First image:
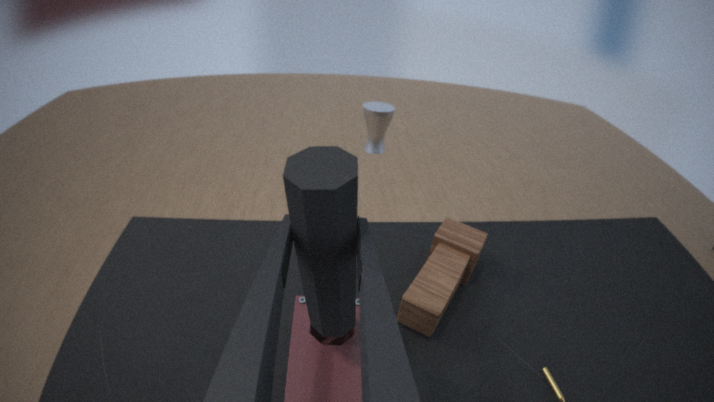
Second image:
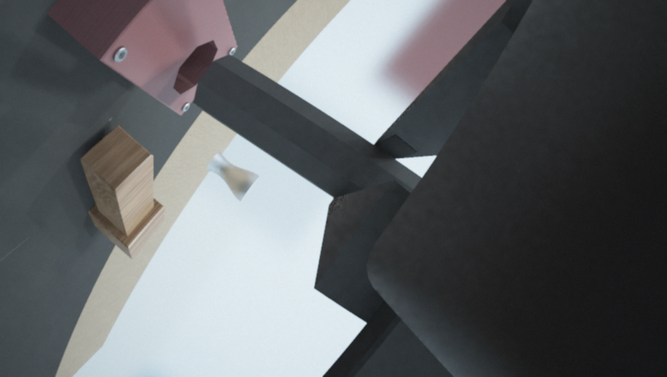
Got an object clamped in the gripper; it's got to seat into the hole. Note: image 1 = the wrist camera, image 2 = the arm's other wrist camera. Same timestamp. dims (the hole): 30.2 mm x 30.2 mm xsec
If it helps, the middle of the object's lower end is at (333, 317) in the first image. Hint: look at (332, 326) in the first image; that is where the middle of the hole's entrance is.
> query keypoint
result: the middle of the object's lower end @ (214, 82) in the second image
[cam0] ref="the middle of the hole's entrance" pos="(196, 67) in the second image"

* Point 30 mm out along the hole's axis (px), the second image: (241, 101)
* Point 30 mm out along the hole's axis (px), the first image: (332, 299)

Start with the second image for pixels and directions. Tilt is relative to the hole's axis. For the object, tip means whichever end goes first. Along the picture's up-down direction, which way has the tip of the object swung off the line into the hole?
Downward

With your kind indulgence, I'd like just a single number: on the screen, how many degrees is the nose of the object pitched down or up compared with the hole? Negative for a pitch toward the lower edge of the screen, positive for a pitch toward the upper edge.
-4°
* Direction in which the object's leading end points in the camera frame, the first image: [-0.03, 0.75, 0.66]
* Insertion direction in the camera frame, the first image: [-0.09, 0.83, 0.55]
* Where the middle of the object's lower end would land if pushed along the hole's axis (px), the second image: (194, 67)

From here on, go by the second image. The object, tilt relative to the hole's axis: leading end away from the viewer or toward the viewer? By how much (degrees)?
Away, 7°

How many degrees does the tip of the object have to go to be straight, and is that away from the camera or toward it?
7°, toward the camera
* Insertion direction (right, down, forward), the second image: [-0.79, -0.60, -0.13]
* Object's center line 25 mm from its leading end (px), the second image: (255, 107)
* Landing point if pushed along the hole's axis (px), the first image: (332, 328)
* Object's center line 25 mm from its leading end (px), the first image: (331, 297)

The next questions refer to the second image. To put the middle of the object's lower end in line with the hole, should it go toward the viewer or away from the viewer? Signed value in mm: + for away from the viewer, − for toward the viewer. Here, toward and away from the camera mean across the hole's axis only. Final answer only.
2.0

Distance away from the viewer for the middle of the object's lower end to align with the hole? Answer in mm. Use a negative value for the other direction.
2.0

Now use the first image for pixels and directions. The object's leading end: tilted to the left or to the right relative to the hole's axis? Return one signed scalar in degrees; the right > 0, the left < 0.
3

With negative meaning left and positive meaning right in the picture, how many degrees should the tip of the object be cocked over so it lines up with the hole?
-3°

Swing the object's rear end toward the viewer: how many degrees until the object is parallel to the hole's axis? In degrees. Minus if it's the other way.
-7

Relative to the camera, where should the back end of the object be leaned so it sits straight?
Away from the camera
